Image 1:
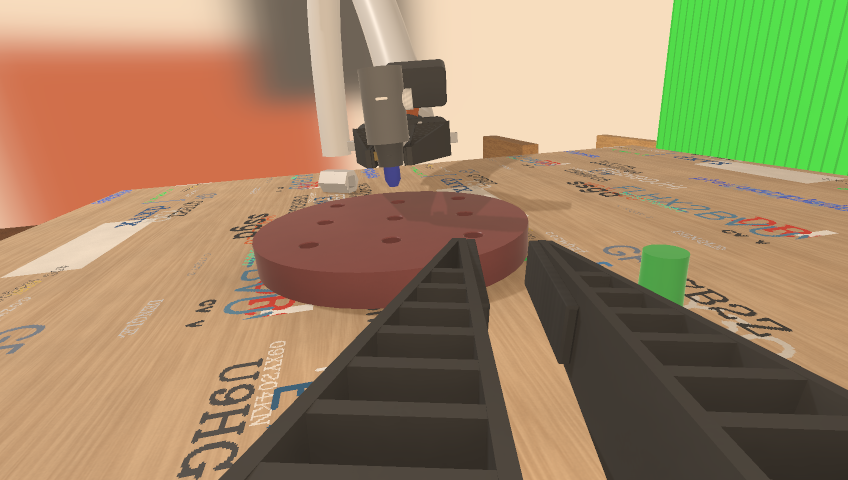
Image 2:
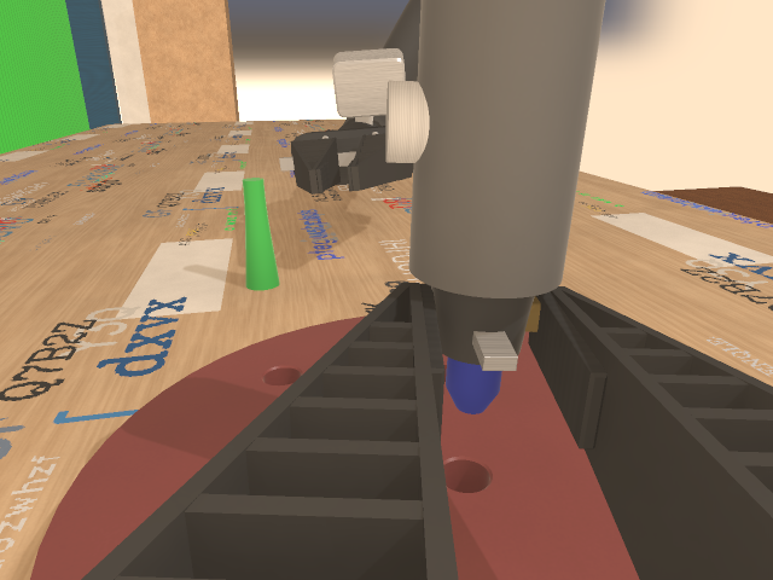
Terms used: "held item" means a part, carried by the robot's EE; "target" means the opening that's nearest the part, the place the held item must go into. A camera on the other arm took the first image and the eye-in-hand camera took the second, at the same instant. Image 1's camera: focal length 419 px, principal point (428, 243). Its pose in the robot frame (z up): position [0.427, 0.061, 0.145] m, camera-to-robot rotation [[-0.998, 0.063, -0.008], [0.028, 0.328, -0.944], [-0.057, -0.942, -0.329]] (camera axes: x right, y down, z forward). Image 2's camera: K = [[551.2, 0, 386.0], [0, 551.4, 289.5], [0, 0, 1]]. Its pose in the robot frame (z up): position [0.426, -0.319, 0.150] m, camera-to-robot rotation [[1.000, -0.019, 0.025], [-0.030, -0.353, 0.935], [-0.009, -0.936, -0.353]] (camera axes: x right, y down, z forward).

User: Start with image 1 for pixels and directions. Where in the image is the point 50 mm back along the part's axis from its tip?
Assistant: (384, 109)
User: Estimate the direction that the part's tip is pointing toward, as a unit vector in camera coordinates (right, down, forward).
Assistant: [0.09, 0.94, 0.31]
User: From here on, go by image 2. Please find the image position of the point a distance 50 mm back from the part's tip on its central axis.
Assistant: (495, 155)
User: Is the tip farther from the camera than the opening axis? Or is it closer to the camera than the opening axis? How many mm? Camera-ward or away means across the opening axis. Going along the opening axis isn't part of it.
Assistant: Closer, 5 mm
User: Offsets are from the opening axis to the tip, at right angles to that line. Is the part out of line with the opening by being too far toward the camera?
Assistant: Yes
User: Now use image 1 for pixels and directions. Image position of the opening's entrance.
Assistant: (395, 217)
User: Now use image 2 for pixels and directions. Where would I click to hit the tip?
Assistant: (470, 405)
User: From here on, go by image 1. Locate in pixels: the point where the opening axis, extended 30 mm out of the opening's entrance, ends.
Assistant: (391, 174)
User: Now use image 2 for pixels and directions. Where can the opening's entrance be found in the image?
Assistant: (464, 473)
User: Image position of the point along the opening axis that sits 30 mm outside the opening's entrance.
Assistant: (470, 354)
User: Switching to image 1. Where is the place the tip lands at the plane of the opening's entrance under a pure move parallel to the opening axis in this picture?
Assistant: (396, 215)
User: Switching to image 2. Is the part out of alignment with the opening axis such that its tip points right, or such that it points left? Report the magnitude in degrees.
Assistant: Left, 2 deg
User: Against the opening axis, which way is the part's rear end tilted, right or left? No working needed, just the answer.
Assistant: Right
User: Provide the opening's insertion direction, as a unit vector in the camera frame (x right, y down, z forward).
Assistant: [0.01, 0.94, 0.35]
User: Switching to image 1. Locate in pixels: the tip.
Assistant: (393, 186)
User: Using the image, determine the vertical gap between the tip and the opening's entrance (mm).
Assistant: 21 mm
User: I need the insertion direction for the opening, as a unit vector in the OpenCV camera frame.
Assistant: [0.06, 0.94, 0.33]
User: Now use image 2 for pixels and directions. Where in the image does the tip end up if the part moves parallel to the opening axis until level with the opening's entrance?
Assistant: (466, 489)
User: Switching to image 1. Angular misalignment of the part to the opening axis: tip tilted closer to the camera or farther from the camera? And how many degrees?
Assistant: Closer, 1 deg
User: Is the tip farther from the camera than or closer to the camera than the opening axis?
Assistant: Farther
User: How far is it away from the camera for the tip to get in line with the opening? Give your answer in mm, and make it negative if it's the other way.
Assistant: -5
